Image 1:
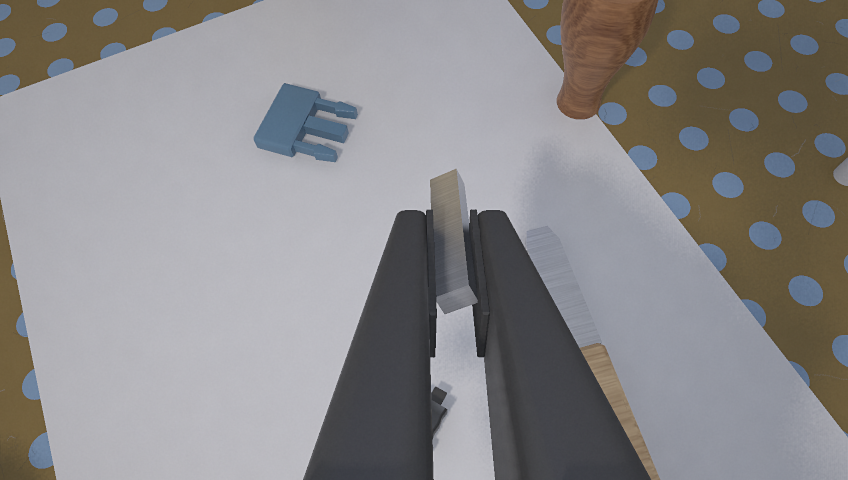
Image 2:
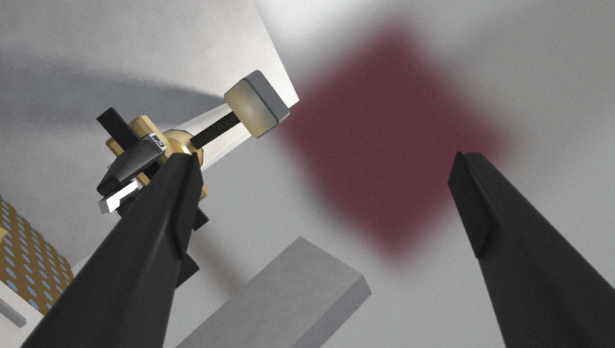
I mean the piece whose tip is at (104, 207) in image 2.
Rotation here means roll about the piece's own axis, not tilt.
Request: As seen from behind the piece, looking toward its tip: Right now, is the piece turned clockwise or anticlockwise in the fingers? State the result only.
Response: anticlockwise
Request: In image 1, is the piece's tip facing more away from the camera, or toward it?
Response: away
